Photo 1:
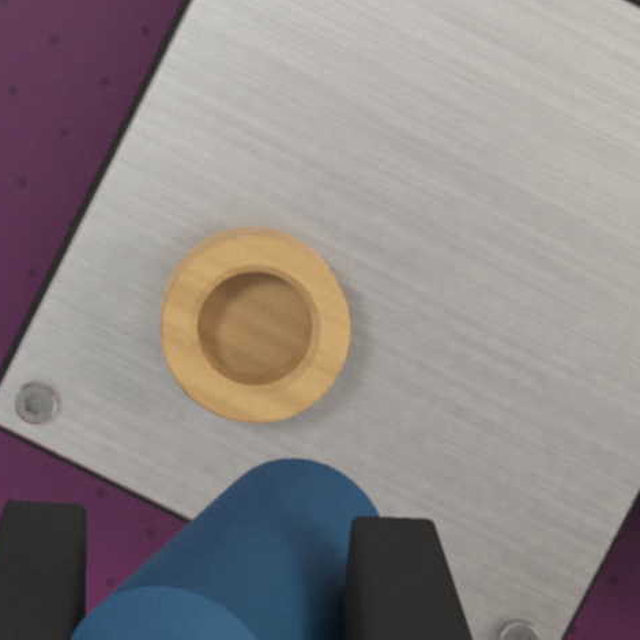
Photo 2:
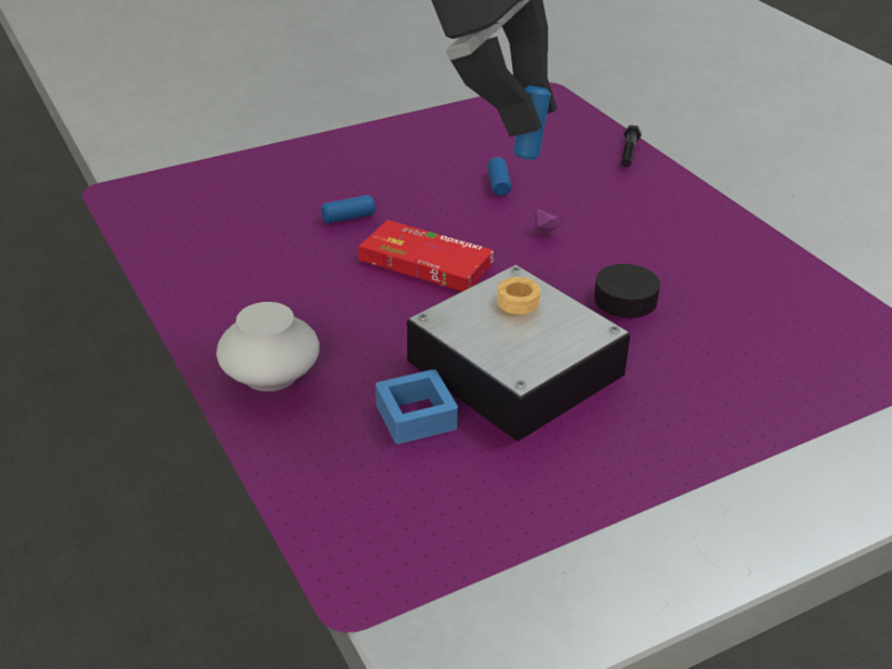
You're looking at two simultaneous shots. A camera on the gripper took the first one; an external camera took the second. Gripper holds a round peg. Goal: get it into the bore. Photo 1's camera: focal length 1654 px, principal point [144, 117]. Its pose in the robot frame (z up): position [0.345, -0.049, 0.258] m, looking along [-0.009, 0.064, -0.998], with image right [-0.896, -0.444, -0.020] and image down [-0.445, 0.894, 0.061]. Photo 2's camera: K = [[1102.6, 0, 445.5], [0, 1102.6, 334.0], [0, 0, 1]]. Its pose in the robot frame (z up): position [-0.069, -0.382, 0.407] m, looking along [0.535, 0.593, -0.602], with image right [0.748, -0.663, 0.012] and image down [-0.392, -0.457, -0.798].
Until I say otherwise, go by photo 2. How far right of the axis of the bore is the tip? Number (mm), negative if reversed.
-0.8
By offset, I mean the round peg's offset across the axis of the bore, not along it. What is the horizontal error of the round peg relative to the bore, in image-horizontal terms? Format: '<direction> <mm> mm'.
left 0.8 mm
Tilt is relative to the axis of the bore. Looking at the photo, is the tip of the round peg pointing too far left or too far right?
It's pointing too far left.
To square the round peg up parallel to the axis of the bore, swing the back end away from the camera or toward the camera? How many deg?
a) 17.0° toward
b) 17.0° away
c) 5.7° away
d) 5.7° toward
a
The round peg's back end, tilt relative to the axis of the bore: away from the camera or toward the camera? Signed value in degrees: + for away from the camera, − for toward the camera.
+17.0
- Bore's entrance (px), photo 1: [254, 330]
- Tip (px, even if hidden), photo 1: [304, 540]
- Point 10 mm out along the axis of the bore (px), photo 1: [258, 345]
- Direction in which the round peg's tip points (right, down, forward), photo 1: [0.33, -0.04, 0.94]
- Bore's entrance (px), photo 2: [519, 288]
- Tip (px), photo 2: [525, 157]
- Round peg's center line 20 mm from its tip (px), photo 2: [532, 120]
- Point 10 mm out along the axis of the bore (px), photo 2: [519, 274]
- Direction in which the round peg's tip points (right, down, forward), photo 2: [-0.14, 0.93, 0.35]
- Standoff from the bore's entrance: 85.3 mm
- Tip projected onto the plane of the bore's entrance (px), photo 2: [517, 288]
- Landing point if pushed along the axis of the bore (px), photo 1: [255, 336]
